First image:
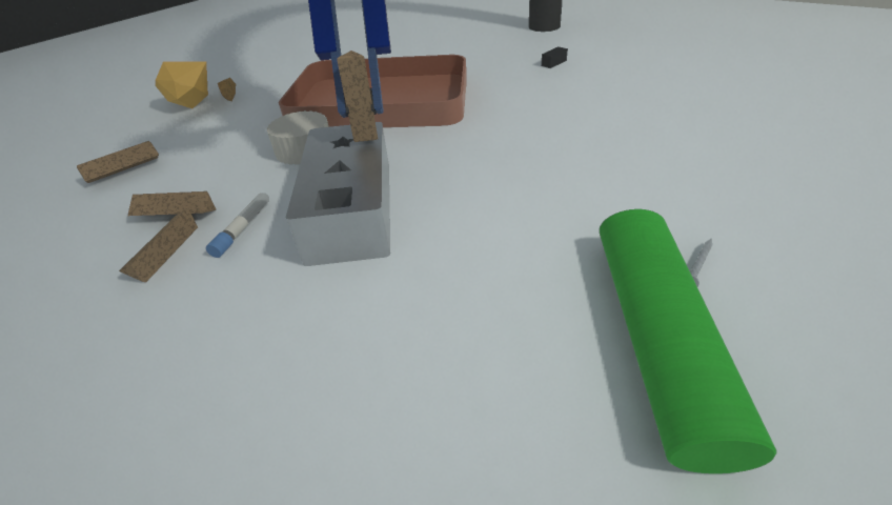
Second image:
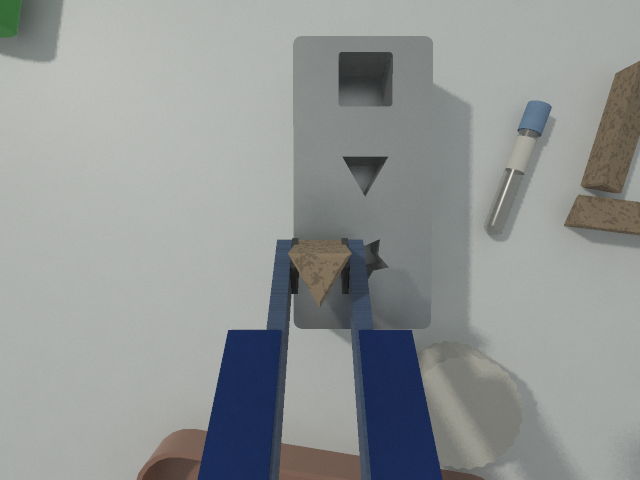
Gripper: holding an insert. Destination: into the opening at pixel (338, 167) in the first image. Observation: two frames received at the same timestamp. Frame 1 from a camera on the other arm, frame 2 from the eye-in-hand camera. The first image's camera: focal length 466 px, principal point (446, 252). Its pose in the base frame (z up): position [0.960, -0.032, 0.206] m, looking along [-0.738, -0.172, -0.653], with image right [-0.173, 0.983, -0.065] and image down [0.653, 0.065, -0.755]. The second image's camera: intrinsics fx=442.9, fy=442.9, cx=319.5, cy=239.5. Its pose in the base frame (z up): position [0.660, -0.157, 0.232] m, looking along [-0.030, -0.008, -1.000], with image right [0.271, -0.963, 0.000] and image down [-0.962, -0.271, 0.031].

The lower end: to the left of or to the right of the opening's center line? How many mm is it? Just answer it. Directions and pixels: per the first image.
24.6 mm right
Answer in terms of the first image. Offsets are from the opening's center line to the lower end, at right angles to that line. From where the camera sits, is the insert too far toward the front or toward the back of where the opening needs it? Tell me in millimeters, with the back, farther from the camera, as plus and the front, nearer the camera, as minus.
+32.0 mm
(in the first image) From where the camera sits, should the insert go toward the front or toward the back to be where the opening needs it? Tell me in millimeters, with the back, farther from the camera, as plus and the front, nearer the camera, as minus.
-32.0 mm
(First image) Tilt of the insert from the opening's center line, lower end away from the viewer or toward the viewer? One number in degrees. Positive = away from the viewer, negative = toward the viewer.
-2
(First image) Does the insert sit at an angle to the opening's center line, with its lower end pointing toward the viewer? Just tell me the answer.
Yes
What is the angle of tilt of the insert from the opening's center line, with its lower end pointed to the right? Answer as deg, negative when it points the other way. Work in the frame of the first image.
0
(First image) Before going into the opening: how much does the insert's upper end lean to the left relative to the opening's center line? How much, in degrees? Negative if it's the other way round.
0
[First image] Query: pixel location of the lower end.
(366, 138)
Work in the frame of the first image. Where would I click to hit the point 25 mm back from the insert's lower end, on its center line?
(360, 106)
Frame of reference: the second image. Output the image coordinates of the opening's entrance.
(365, 169)
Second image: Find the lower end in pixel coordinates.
(320, 252)
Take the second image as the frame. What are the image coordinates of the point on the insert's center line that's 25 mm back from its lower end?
(320, 258)
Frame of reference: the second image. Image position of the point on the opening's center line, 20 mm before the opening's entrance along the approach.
(370, 163)
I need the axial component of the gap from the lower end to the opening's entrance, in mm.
2.8
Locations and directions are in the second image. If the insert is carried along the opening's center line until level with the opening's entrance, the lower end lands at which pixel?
(320, 251)
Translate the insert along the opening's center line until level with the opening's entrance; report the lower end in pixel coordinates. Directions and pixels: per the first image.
(367, 141)
